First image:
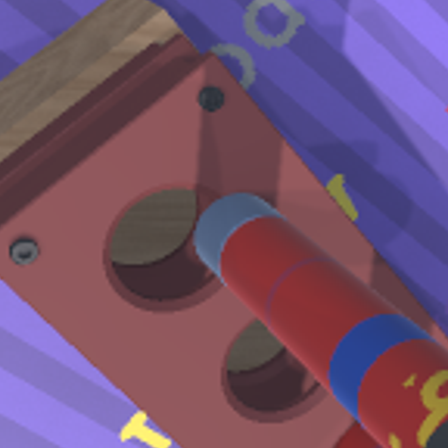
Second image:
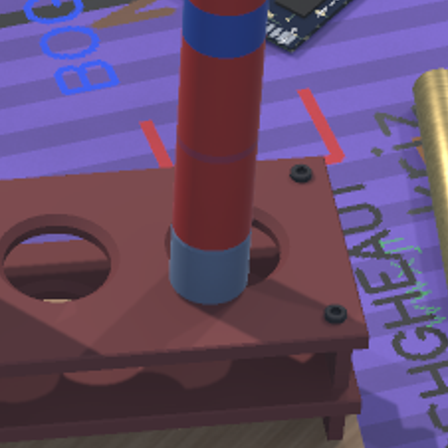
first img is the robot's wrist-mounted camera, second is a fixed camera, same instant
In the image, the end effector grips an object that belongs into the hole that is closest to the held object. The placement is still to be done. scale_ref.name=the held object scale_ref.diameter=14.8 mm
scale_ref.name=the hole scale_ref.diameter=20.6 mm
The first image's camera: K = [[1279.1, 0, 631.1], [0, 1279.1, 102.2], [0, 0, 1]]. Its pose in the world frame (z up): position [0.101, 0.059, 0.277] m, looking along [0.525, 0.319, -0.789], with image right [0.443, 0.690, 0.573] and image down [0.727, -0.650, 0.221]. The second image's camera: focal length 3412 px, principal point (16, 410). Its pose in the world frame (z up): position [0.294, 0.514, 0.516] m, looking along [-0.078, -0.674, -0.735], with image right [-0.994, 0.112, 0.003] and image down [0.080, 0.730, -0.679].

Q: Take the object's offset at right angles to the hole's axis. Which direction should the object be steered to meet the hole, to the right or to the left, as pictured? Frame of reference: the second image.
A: It should be steered to the right.
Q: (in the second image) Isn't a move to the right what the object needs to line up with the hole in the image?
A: Yes
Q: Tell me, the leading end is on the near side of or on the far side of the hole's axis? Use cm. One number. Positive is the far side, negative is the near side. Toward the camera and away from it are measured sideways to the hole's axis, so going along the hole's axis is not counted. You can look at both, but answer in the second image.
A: -1.01
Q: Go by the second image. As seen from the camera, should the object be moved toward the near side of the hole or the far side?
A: far
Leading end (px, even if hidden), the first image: (234, 231)
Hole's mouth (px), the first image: (174, 247)
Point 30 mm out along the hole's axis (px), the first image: (230, 307)
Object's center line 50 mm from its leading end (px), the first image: (345, 333)
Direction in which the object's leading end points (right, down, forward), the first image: [-0.57, -0.22, 0.79]
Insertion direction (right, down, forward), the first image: [-0.57, -0.22, 0.79]
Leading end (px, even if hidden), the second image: (208, 280)
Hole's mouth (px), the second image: (227, 244)
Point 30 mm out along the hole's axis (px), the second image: (235, 127)
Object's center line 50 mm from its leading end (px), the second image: (220, 80)
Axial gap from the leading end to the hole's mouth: 0.01 cm
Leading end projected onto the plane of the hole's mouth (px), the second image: (208, 280)
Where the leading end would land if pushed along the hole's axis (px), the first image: (234, 231)
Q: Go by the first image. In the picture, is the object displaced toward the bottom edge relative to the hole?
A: No
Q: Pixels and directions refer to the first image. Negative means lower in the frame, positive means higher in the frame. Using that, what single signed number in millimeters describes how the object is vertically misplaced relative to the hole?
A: +0.7 mm
